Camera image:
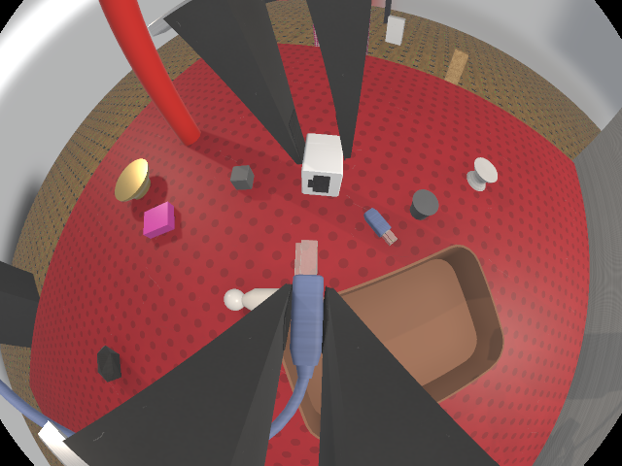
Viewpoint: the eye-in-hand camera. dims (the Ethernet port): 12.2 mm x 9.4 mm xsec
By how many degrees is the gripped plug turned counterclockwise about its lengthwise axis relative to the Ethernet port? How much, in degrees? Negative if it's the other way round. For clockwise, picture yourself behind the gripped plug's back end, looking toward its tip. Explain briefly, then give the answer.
Across its tip, its midline runs from (298, 244) to (319, 245)
Matched to the Ethernet port, that would run from (298, 244) to (319, 245)
So it's rolled about 0°
So: 0
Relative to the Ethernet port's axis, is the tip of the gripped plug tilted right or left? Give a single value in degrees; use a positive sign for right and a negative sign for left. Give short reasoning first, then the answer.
Tip at (309, 245)
30 mm back along its center line: (306, 316)
If it were straight, that would be at (302, 316)
The difference has a component of 4.6 px right
At about 2.58 px/mm, that's 4.6 / 2.58 = 1.8 mm
Its back end leans asin(1.8 / 30) = 3° that way, so its tip points left
So: -3
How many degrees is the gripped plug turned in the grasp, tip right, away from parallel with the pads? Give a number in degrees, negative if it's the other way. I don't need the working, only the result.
-3
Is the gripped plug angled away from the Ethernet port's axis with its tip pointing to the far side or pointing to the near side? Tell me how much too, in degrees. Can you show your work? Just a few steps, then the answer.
If it were straight, the gripped plug would be seen about 69° from end-on
It's seen about 69° from end-on
Its back end leans 69 - 69 = 0°
So: 0°
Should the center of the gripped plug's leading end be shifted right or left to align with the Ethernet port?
Right
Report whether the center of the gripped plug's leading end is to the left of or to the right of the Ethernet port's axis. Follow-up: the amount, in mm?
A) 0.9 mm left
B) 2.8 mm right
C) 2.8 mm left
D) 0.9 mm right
C
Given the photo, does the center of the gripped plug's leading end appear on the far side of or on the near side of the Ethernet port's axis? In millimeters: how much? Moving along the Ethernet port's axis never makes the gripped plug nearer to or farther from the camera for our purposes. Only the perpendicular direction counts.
10.4 mm to the far side
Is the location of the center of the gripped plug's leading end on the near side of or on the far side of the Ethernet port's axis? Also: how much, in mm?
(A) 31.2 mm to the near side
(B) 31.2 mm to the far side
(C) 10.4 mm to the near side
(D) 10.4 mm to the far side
D
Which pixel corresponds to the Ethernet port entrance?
(321, 184)
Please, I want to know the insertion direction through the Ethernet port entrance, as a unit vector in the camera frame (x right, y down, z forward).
[0.09, -0.90, 0.44]
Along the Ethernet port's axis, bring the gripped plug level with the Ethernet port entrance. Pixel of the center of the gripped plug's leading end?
(313, 196)
